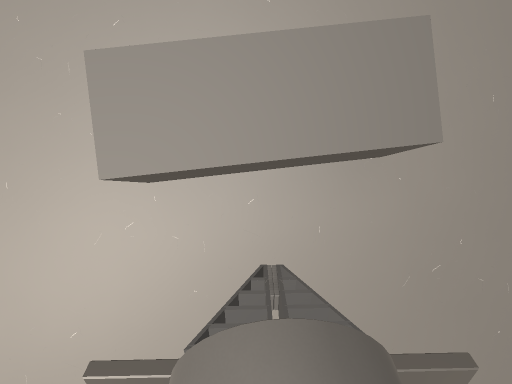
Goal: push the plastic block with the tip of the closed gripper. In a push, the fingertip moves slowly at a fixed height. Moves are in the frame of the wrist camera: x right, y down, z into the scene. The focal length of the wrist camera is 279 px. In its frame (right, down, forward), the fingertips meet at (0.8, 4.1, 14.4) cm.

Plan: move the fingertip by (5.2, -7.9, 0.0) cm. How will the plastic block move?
It slides, and turns counterclockwise by about 15° (seen from above).

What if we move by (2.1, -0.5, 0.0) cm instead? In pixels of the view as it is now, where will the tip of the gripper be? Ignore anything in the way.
(312, 261)

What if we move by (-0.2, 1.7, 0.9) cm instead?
(266, 298)

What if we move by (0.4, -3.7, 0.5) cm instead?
(279, 200)

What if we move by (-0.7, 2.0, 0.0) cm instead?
(258, 310)

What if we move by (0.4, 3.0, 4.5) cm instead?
(273, 297)

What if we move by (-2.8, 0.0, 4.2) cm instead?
(225, 253)

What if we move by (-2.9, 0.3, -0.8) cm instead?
(212, 282)
